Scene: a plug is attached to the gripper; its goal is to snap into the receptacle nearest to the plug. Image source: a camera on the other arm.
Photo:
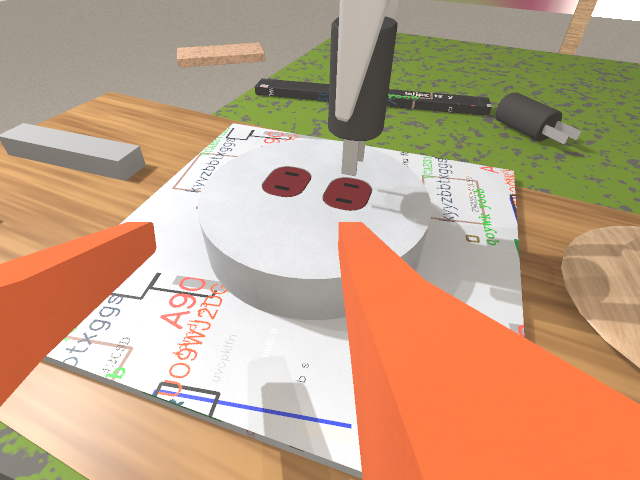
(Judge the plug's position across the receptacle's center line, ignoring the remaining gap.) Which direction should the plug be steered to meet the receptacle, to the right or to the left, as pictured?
It should be steered to the left.

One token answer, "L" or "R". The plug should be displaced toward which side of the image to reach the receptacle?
L

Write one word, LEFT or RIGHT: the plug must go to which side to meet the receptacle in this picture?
LEFT
